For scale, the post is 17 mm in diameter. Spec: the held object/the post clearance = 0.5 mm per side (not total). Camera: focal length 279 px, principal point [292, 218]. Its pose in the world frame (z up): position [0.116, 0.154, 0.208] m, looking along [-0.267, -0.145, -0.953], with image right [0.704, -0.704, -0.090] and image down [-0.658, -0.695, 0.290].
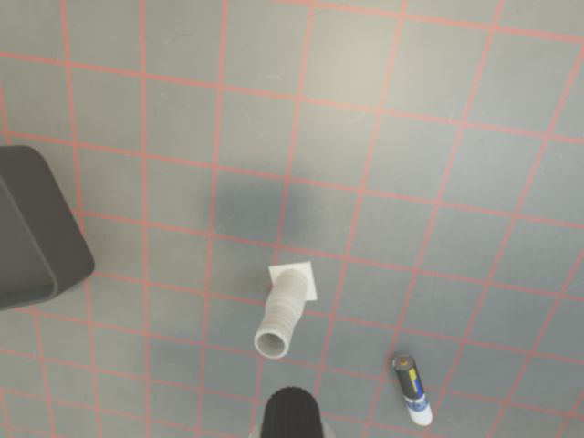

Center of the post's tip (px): [270, 344]
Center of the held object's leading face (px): [291, 413]
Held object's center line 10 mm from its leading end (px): [291, 433]
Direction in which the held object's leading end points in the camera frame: [0.00, 0.00, 1.00]
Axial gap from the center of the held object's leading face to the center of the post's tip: 27 mm
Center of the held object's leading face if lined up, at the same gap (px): [253, 395]
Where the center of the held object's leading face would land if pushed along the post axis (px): [302, 359]
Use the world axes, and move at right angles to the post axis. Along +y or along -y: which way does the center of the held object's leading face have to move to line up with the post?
+y
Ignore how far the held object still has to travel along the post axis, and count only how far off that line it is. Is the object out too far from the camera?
Yes
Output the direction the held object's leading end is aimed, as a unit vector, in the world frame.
[-0.27, -0.15, -0.95]
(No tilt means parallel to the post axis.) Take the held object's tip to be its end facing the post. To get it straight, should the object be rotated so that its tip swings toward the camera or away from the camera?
Toward the camera
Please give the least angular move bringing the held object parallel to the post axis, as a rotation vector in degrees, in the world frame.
[5, -20, 2]
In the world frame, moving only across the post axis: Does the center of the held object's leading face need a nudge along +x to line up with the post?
No
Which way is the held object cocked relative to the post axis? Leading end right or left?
Left
